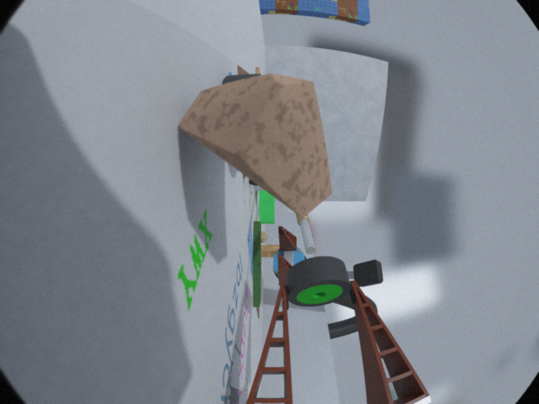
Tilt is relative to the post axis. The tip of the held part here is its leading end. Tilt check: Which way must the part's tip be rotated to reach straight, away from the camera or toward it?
The tip must be rotated 9.4° away from the camera.
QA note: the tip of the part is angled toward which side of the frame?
Right
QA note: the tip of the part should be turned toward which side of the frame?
Left
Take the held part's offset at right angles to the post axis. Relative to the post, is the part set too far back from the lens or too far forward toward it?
Too far forward toward the lens, 4 mm.
